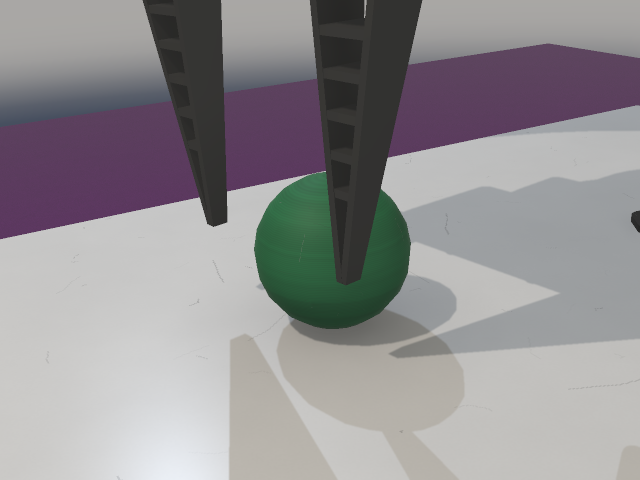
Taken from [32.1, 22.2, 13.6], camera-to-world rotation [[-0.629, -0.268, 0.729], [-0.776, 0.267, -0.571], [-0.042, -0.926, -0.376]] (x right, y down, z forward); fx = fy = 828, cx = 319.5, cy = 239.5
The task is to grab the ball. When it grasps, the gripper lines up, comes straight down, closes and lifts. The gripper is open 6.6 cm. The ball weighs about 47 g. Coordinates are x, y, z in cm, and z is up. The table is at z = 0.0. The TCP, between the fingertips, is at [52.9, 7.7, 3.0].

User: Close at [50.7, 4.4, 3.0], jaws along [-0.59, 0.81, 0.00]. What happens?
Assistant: It slips out as the fingers close.
